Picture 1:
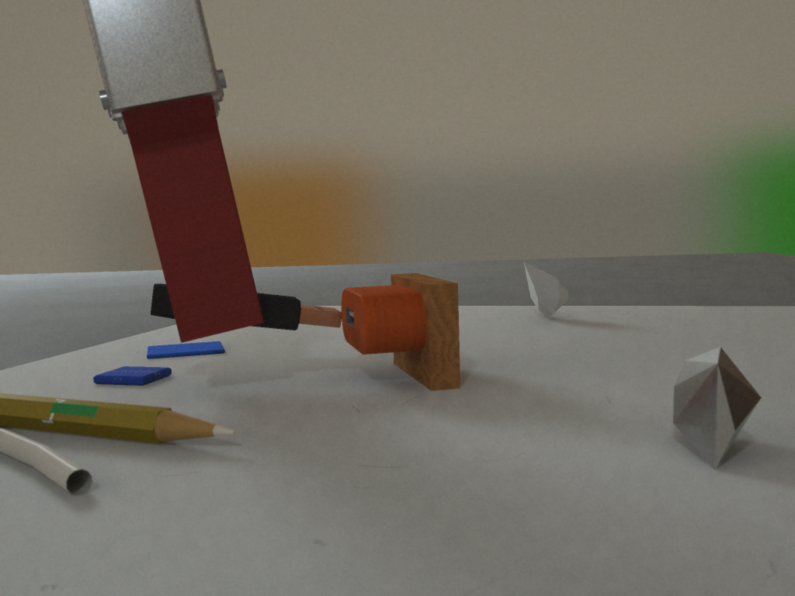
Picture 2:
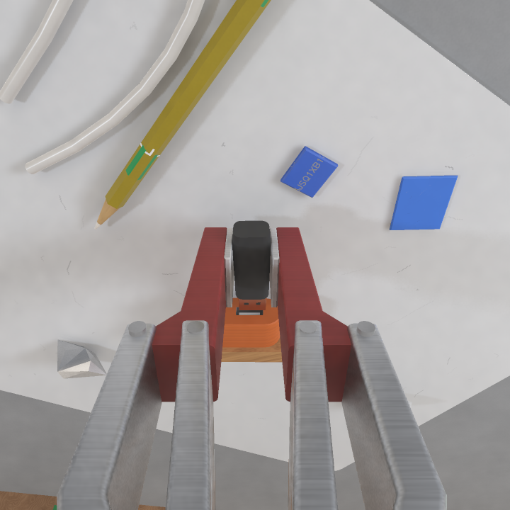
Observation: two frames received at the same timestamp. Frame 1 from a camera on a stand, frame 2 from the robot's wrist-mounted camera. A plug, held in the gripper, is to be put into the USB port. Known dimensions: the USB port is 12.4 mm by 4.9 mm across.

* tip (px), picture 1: (337, 317)
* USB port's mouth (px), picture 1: (349, 317)
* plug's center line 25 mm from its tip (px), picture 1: (251, 309)
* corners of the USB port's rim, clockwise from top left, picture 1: (345, 306), (353, 311), (354, 328), (346, 323)
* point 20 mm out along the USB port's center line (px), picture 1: (280, 321)
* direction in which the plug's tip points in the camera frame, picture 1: [0.96, 0.10, 0.25]
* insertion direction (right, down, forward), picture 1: [0.97, -0.06, 0.23]
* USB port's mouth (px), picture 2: (249, 311)
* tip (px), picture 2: (252, 306)
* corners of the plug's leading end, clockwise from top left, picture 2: (239, 302), (265, 302), (265, 310), (239, 310)
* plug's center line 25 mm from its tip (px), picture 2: (251, 273)
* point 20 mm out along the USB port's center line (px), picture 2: (249, 280)
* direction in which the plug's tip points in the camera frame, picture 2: [0.01, 0.63, 0.78]
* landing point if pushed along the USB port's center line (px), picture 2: (252, 311)
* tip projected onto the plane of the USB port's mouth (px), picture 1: (349, 317)
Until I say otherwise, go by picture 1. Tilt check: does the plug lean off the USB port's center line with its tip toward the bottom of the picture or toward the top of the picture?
down
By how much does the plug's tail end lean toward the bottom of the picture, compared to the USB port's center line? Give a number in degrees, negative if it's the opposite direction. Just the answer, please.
-9
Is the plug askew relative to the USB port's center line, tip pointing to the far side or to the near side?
far side
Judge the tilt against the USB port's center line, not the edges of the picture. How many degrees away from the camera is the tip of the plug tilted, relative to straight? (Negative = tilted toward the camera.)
2°
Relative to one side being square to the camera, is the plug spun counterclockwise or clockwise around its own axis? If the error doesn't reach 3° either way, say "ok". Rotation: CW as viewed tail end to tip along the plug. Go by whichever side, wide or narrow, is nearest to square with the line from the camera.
clockwise
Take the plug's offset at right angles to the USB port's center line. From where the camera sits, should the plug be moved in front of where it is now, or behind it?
in front
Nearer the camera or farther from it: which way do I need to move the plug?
Nearer the camera.
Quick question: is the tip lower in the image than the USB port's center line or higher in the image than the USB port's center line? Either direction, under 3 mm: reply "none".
none
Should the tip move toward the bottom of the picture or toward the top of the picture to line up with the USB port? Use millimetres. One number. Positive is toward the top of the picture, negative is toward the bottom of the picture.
0
